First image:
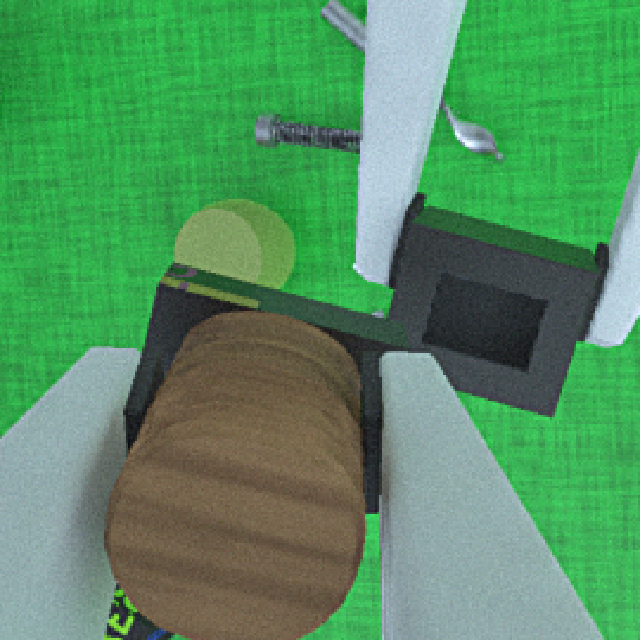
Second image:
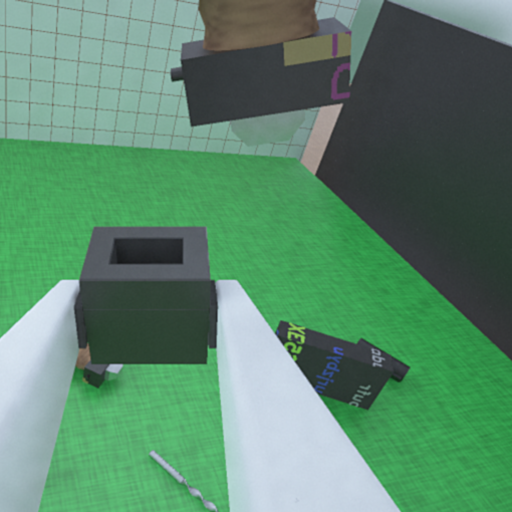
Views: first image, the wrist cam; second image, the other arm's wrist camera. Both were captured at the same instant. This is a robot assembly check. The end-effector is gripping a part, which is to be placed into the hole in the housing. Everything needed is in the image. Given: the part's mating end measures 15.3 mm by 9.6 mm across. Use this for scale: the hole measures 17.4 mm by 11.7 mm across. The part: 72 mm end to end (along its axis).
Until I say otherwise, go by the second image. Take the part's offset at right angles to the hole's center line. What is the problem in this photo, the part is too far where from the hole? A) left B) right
B

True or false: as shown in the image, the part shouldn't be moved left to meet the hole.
False

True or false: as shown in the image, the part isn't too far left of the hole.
True

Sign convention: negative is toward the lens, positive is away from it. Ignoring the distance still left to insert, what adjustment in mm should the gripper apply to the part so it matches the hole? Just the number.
-5

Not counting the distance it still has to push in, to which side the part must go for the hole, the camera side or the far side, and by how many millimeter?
To the camera side, 5 mm.

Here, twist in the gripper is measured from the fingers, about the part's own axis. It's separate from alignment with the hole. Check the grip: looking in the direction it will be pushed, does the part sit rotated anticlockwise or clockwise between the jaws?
It sits rotated clockwise between the jaws.

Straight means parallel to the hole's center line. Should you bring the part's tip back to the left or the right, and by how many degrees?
The left, 9.2°

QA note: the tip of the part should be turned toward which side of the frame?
Left
